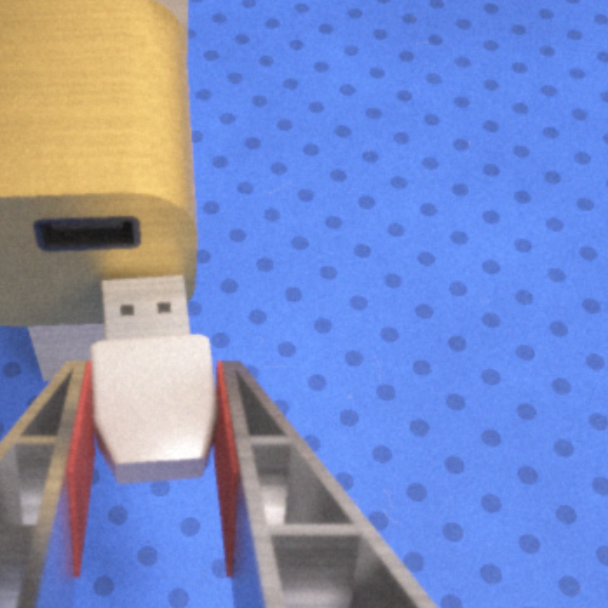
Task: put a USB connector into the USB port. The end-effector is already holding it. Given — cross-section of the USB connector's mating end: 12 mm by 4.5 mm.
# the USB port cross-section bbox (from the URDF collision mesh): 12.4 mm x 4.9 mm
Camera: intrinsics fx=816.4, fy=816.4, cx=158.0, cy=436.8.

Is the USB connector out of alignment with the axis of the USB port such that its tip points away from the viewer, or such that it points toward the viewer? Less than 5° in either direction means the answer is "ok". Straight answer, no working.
ok
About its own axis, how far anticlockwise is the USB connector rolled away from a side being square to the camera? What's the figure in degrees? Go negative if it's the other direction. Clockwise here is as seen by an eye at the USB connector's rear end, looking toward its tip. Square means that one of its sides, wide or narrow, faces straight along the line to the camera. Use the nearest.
-2
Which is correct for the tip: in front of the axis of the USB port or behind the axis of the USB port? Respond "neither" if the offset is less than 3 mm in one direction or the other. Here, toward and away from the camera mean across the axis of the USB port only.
behind
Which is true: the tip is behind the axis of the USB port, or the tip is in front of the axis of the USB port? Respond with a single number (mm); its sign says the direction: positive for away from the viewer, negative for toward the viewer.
11.1
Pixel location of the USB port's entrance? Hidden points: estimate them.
(87, 234)
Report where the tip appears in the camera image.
(142, 285)
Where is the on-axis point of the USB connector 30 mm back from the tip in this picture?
(160, 470)
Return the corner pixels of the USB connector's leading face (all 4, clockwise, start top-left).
(101, 279), (183, 273), (182, 292), (103, 297)
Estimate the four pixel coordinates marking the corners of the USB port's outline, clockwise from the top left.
(39, 223), (132, 220), (134, 244), (44, 247)
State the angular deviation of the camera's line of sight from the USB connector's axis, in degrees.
54°
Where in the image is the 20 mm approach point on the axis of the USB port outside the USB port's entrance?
(86, 361)
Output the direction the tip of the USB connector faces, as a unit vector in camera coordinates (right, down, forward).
[-0.08, -0.90, 0.44]
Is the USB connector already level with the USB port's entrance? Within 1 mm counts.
yes
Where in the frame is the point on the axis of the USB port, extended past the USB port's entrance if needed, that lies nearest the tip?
(87, 237)
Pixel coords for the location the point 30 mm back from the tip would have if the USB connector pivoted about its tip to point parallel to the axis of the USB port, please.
(147, 472)
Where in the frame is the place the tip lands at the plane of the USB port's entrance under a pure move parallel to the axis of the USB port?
(142, 283)
